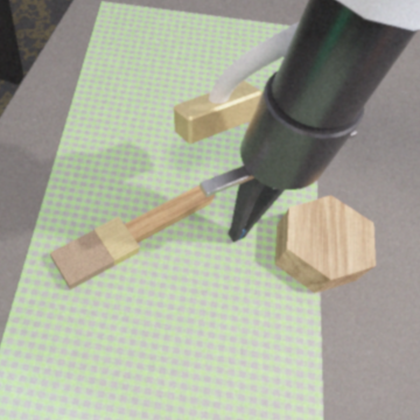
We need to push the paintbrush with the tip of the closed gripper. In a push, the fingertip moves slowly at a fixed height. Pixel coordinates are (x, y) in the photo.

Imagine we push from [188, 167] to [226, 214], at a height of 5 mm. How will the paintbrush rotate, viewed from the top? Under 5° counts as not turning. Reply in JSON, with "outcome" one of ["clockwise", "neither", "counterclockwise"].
{"outcome": "clockwise"}
